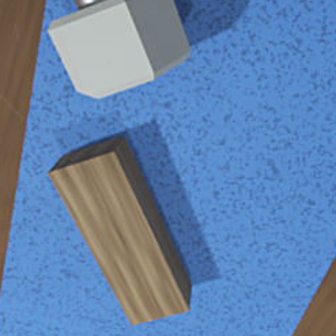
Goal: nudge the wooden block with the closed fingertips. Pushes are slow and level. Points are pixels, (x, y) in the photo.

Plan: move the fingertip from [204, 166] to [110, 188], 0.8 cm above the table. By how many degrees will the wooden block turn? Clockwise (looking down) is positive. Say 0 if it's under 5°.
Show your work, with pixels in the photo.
In the photo, it goes mostly left.
The center of mass is at [127, 235]. Projected to the push's height, it's at [129, 231].
The push's line passes above the center of mass.
Pushing left, above the center of mass, turns it counterclockwise.
Answer: -23
